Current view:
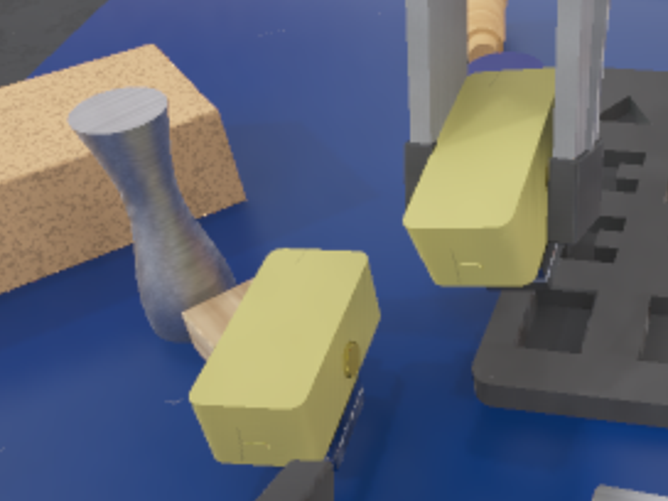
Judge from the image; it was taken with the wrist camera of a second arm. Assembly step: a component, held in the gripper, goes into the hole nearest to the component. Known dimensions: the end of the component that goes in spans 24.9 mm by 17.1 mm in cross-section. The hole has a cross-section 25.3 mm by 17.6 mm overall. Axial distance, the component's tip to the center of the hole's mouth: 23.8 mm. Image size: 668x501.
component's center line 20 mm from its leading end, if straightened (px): (525,193)
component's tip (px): (530,256)
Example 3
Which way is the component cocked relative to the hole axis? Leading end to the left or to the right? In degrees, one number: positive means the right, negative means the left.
12
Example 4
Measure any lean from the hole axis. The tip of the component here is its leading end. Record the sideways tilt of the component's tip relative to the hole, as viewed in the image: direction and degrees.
Right, 12°
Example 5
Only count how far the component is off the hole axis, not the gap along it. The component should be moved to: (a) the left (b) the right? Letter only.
b
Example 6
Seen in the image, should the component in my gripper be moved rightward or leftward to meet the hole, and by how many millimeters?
Rightward, 5.8 mm
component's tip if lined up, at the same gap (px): (552,250)
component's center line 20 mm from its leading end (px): (509,202)
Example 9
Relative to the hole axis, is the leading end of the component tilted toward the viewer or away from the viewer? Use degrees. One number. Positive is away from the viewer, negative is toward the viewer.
7
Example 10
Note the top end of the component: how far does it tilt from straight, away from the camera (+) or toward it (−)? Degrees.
-7°
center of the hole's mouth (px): (557,317)
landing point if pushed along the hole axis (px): (536,324)
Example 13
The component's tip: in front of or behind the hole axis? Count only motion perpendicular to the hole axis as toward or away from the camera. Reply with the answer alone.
in front
